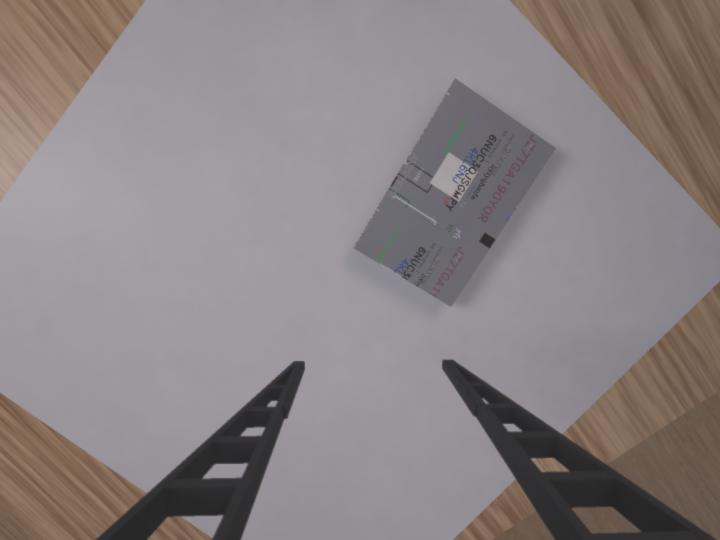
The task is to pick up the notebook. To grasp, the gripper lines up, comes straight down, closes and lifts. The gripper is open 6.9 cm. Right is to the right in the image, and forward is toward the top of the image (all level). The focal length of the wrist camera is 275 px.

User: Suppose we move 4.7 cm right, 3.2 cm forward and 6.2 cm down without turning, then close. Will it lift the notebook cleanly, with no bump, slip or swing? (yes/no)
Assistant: no

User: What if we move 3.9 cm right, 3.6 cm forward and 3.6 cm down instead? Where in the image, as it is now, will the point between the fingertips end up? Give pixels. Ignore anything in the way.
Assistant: (432, 281)

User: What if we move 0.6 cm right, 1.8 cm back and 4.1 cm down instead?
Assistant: (378, 360)

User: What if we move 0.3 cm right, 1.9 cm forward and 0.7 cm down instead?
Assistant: (379, 324)

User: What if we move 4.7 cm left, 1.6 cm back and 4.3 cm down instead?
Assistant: (297, 357)
